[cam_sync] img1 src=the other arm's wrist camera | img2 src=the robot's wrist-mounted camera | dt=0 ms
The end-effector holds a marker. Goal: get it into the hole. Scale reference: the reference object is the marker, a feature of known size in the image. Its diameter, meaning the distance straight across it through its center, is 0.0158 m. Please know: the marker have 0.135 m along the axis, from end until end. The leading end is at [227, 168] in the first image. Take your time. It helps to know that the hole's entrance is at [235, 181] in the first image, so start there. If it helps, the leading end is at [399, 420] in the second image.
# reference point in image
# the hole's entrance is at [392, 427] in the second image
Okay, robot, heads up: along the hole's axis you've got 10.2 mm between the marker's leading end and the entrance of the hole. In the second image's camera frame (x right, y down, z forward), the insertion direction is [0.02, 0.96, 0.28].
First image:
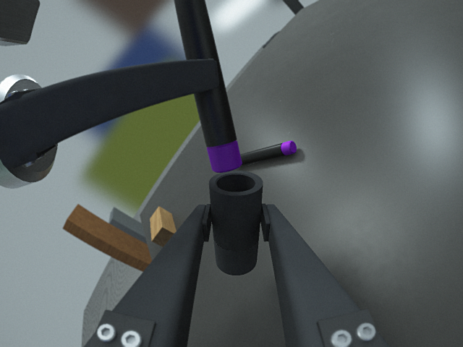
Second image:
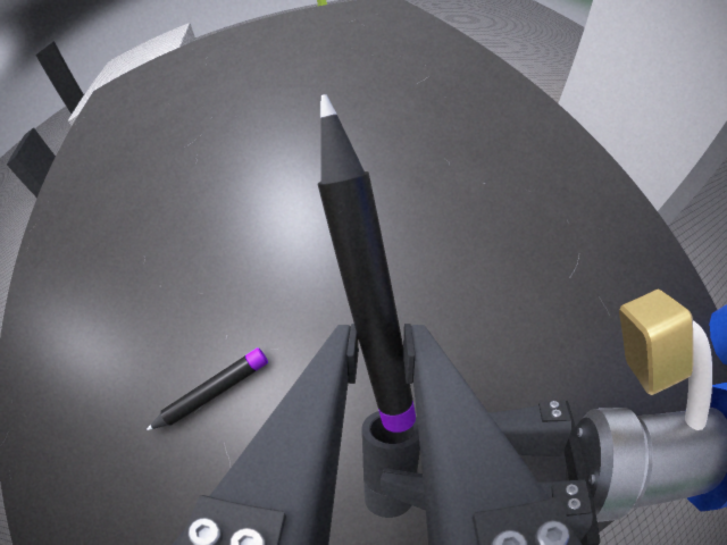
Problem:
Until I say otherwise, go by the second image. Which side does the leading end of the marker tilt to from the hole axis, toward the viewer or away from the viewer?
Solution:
Away
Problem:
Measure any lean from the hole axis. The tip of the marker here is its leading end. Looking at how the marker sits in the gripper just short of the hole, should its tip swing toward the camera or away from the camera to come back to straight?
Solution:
Its tip should swing 10° toward the camera.
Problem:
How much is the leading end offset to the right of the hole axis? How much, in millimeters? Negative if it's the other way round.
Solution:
3.2
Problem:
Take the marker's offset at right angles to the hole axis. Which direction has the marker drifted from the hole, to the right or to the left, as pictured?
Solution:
It has drifted to the right.
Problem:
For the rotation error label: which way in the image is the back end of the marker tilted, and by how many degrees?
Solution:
Left, 10°
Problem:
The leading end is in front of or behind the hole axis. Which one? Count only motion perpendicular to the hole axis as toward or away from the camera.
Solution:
In front
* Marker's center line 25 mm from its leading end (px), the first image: [216, 120]
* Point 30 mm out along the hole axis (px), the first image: [235, 128]
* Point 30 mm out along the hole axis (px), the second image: [393, 379]
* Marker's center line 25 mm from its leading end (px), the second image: [390, 383]
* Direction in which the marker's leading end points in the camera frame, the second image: [0.20, 0.88, 0.42]
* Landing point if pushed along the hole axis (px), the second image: [398, 435]
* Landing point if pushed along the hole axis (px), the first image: [227, 185]
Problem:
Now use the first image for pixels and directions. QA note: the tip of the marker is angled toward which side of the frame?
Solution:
Right
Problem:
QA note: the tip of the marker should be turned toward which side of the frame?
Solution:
Left
